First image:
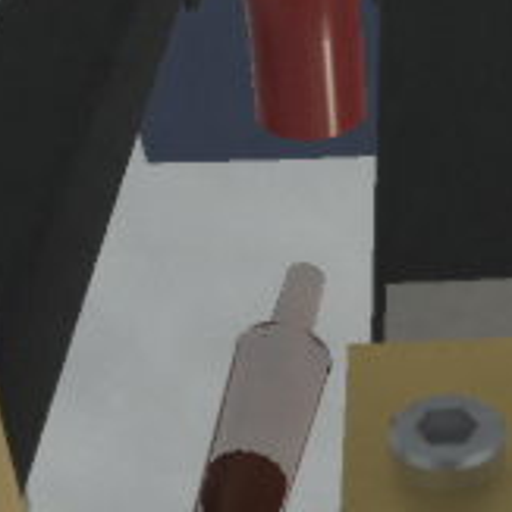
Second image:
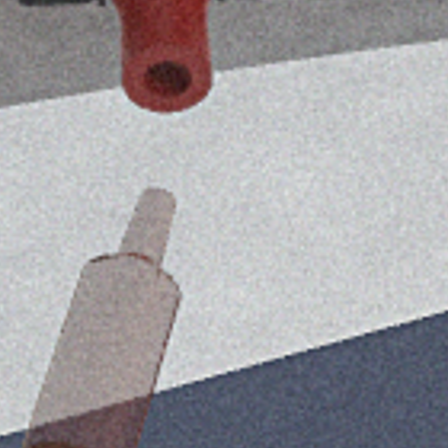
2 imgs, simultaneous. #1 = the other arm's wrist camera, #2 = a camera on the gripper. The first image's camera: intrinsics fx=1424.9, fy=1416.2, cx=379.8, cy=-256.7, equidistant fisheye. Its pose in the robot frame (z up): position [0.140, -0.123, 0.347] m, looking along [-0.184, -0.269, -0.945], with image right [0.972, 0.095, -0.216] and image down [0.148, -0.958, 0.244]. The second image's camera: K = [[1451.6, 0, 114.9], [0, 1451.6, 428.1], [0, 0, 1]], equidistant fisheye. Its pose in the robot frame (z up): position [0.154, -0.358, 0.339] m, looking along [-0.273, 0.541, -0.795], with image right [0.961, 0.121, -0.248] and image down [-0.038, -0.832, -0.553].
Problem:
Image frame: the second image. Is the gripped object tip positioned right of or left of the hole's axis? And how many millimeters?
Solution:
Left, 2 mm
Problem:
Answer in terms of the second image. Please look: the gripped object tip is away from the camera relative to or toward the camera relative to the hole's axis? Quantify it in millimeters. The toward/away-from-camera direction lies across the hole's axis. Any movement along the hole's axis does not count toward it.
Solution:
0 mm
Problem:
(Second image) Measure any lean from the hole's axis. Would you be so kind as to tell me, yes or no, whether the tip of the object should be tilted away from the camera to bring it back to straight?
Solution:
Yes
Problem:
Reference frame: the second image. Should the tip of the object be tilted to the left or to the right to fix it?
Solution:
The tip should be tilted to the left.
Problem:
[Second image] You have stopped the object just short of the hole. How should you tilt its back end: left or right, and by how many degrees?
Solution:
Right, 16.3°
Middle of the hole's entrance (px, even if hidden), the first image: (311, 113)
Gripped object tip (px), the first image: (306, 274)
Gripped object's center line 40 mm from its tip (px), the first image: (248, 477)
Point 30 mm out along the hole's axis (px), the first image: (327, 315)
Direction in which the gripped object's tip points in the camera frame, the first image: [0.23, -0.92, -0.31]
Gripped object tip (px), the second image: (158, 199)
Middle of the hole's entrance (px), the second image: (167, 79)
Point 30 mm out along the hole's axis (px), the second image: (177, 237)
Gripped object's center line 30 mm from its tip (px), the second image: (97, 391)
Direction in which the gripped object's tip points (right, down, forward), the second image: [0.26, -0.84, 0.48]
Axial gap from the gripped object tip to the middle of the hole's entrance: 23 mm
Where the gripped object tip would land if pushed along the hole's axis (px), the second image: (152, 79)
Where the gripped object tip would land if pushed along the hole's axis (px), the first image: (293, 113)
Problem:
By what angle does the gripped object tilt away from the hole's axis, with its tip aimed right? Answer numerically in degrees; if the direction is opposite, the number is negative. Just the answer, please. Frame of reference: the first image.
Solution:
+15.6
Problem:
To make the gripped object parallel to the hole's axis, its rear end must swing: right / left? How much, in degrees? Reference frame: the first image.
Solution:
Right, 15.6 degrees
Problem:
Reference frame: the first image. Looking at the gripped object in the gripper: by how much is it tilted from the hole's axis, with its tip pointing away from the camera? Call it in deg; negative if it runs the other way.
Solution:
-6.1
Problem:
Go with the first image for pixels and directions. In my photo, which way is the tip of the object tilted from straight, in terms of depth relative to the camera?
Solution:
Toward the camera
